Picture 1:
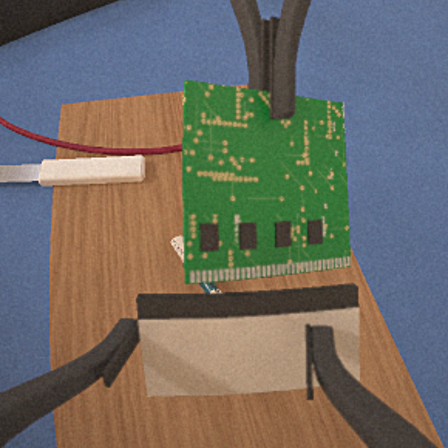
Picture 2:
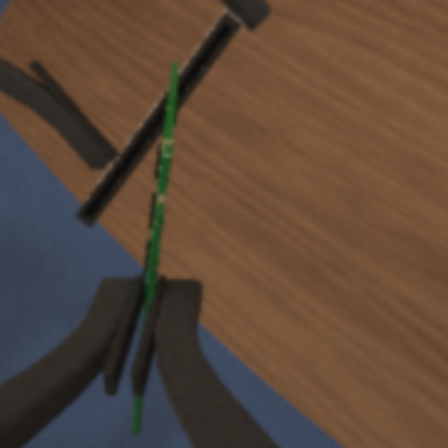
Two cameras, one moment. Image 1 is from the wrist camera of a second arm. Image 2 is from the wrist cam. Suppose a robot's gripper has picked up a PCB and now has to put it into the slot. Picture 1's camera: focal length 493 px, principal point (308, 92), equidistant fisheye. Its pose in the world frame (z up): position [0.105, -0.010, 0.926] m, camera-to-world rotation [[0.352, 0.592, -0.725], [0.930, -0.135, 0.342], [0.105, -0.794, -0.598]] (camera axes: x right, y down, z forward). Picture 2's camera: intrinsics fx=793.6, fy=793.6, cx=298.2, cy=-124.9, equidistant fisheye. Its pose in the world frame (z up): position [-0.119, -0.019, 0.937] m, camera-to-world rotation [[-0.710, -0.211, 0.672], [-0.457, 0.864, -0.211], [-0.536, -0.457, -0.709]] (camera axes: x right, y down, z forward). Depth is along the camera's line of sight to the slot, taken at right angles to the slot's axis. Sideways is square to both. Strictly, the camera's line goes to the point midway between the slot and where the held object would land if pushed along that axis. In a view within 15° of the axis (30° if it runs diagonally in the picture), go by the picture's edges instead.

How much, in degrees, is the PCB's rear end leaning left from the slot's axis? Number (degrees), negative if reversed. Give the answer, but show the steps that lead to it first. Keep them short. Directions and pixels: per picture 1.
Leading end at (276, 276)
50 mm back along its center line: (272, 131)
If it were straight, that would be at (271, 130)
The difference has a component of 1.5 px right
At about 2.92 px/mm, that's 1.5 / 2.92 = 0.5 mm
Its rear end leans asin(0.5 / 50) = 1° that way, so its leading end points left
So: -1
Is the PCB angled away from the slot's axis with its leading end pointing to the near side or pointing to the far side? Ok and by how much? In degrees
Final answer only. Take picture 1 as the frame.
Near side, 8°
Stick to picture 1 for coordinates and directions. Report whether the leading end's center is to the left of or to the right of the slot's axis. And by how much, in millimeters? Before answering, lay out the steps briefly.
Leading end at (276, 276), slot at (248, 293)
Gap along the axis ≈ 2.8 mm
Pushed straight in, it lands at (277, 283)
Its miss has a component of 29.4 px right
Scale that way ≈ 3.03 px/mm
Offset = 29.4 / 3.03 = 9.7 mm
So: Right, 9.7 mm
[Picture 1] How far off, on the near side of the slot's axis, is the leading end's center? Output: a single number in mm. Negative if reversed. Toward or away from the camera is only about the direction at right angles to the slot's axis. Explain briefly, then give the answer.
Picture 1: leading end at (276, 276), slot at (248, 293)
Picture 2: leading end at (160, 180), slot at (154, 126)
Let g be the gap along the axis, d the offset away from picture 1's camera, and s the offset to the right in picture 1
s ≈ 9.7 mm
In picture 1 it looks 5.7 mm out along the axis: 0.96 g + 0.29 d - 0.01 s = 5.7
In picture 2 it looks 8.8 mm across the axis (right is positive): 0.98 d - 0.18 s = 8.8
Solving: g = 2.8 mm, d = 10.8 mm
So: -10.8
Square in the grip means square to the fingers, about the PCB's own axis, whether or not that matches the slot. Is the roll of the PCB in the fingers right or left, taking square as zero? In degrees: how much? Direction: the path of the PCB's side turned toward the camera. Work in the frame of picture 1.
Left, 11°
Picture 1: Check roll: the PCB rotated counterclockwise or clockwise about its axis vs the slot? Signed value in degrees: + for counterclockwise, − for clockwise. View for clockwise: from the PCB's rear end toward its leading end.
28
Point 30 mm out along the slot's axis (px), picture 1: (243, 202)
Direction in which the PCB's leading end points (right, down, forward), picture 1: [0.04, 0.97, -0.24]
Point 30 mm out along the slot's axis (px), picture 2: (135, 158)
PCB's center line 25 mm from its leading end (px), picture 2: (156, 222)
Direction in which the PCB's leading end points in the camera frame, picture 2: [-0.12, -0.03, 0.99]
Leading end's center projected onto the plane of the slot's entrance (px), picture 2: (162, 177)
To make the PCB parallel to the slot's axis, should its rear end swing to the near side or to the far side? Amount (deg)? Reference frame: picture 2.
Near side, 2°
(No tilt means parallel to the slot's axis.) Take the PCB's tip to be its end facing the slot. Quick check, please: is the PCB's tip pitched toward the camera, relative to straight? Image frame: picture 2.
Yes
